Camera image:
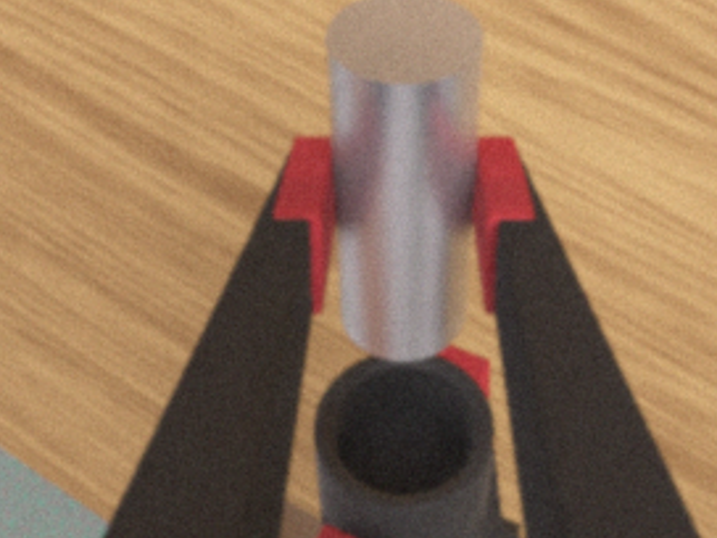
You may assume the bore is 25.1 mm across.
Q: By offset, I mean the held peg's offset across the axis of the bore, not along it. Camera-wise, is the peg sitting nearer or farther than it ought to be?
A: farther
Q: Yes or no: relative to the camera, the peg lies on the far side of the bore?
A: Yes
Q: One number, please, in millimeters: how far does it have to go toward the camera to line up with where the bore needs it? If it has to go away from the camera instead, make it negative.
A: +2.1 mm
